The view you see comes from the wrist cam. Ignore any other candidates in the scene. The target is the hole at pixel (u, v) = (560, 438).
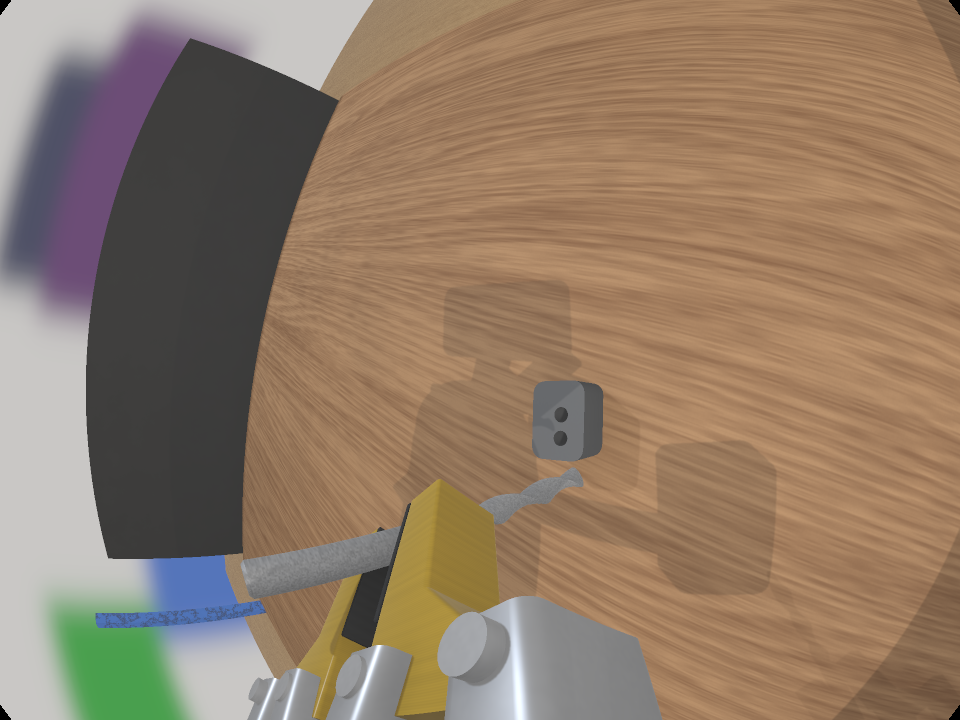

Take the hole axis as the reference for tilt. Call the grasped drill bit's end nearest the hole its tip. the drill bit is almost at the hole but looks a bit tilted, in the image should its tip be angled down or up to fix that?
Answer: its tip should be angled down.
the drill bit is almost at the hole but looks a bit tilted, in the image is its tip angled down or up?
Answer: its tip is angled up.
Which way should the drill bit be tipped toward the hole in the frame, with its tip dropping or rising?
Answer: dropping
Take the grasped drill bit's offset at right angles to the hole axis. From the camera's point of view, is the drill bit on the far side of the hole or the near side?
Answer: The near side
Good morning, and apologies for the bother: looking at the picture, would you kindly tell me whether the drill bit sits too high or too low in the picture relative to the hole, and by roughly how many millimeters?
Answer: Too low, by 12 mm
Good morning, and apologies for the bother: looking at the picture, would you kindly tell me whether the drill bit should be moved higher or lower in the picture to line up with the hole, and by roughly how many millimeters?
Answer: Higher, by 12 mm
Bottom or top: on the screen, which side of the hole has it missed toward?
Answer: bottom
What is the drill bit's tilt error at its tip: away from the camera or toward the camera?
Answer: The tip is off by 9° toward the camera.
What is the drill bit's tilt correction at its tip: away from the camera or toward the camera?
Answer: The tip needs 9° away from the camera.
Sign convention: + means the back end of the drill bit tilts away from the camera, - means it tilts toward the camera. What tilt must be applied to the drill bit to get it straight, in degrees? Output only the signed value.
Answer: -9
